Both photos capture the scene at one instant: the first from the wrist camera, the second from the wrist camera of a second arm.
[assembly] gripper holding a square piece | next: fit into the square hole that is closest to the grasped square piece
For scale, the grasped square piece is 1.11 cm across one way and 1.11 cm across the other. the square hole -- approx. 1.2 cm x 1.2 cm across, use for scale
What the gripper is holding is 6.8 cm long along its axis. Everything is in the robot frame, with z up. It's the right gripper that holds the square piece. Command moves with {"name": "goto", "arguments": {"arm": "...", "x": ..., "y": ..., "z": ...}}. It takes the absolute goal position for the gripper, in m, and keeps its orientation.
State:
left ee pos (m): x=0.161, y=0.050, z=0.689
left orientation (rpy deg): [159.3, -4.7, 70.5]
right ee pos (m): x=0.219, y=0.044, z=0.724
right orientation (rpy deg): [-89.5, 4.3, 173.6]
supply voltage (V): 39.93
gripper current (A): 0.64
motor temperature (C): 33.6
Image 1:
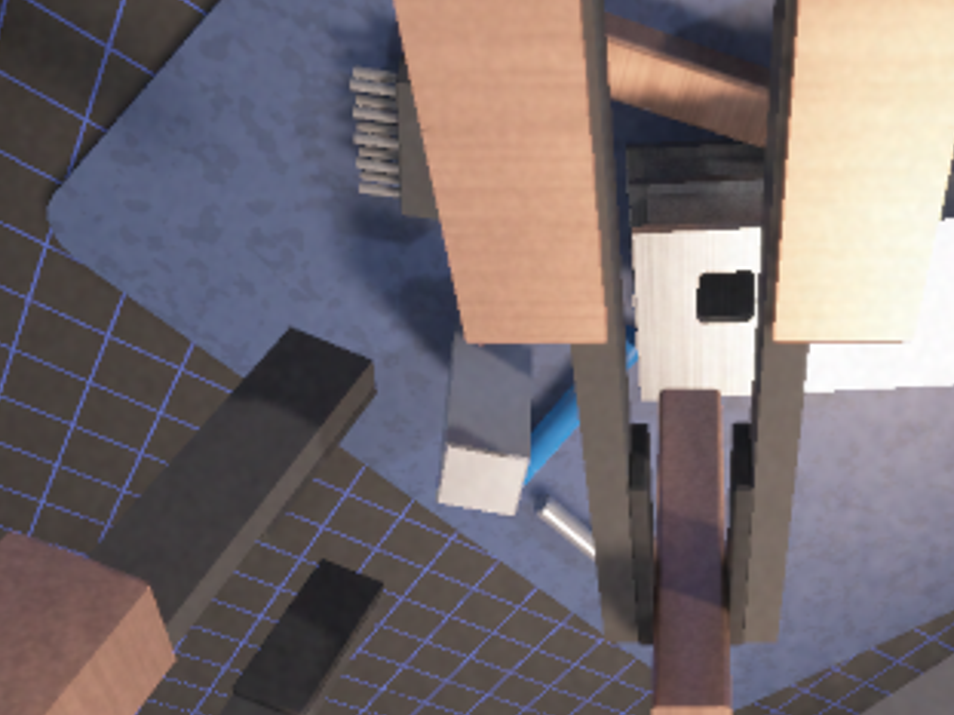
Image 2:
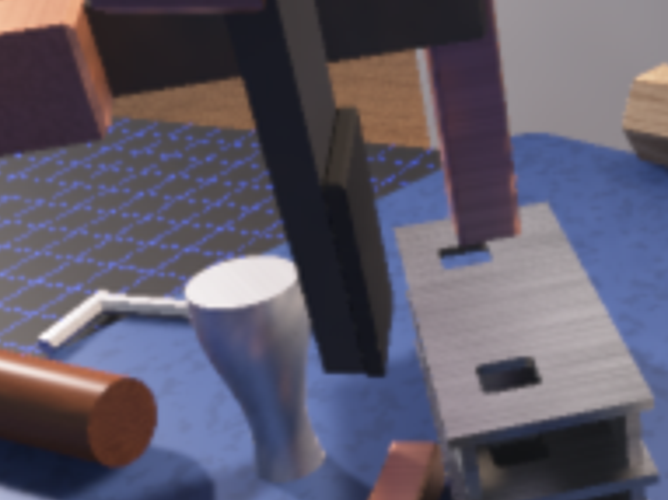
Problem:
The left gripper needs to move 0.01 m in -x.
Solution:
{"name": "goto", "arguments": {"arm": "left", "x": 0.151, "y": 0.050, "z": 0.689}}
